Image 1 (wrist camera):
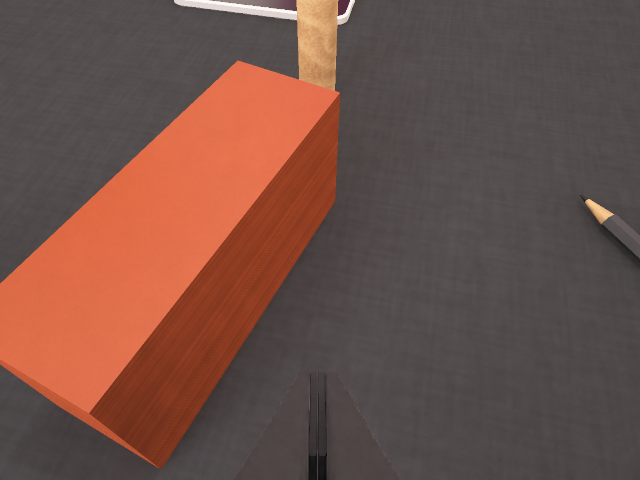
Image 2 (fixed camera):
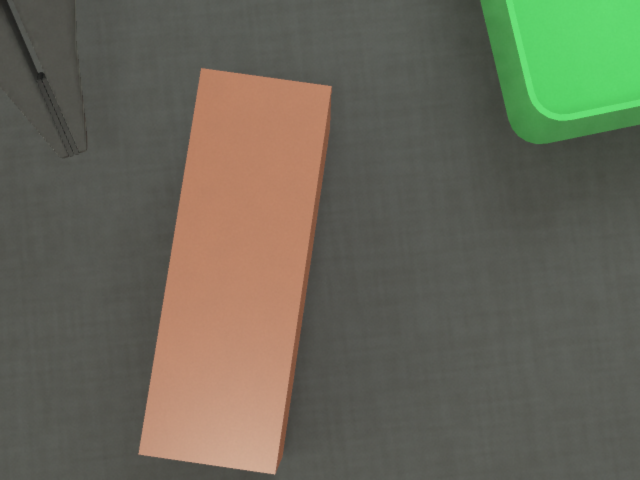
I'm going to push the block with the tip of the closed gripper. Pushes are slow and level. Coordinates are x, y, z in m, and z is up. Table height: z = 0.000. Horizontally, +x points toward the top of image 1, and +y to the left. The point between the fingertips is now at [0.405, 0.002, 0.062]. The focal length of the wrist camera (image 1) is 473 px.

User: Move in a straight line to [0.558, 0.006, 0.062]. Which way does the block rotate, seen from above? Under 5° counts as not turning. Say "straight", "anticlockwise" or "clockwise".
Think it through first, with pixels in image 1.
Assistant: The push goes from [317, 385] to [311, 91].
In image 1, it goes mostly up.
The center of mass is at [203, 245]. Projected to the push's height, it's at [192, 211].
The push's line passes right of the center of mass.
Pushing up, right of the center of mass, turns it counterclockwise.
Answer: anticlockwise

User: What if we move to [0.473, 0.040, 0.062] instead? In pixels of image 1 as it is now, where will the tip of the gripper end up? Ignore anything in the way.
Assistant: [226, 219]

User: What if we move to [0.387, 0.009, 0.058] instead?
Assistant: [295, 449]
